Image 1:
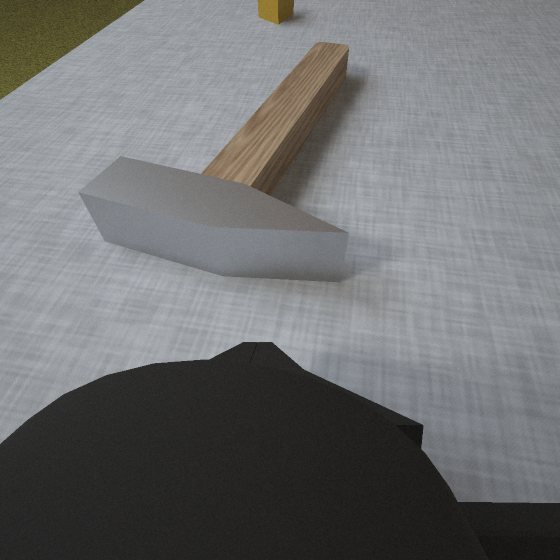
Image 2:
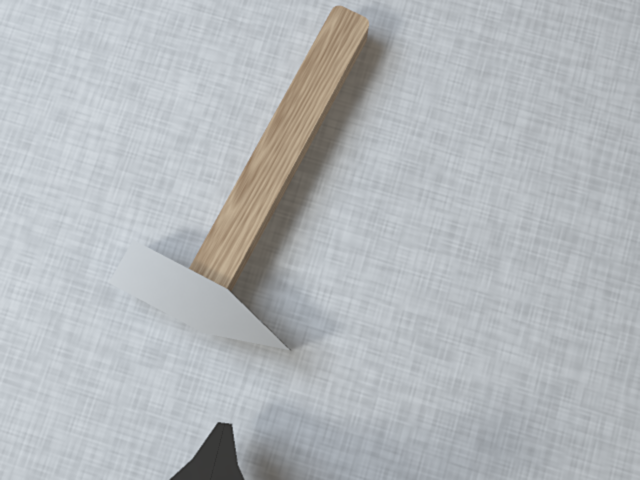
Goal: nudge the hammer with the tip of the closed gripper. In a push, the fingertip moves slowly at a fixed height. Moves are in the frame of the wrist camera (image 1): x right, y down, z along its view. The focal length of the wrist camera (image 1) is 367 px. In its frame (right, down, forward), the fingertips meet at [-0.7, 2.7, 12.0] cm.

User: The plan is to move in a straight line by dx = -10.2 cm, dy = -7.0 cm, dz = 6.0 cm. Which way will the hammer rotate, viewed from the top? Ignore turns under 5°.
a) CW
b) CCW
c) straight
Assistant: c

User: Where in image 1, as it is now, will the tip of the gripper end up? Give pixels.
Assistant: [57, 192]

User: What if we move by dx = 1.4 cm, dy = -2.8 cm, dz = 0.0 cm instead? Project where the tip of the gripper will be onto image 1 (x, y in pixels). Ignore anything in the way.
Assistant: [299, 277]
